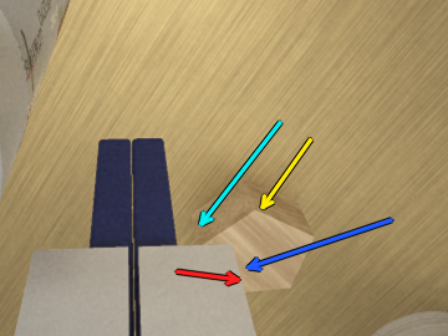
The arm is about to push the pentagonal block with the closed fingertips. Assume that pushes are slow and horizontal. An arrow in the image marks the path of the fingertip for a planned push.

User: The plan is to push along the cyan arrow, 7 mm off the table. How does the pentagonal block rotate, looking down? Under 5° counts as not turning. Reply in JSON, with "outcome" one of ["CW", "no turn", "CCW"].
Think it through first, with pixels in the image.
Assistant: The push goes from (279, 122) to (201, 223).
In the image, it goes mostly down.
The center of mass is at (250, 238). Projected to the push's height, it's at (248, 232).
The push's line passes left of the center of mass.
Pushing down, left of the center of mass, turns it counterclockwise.
Answer: {"outcome": "CCW"}
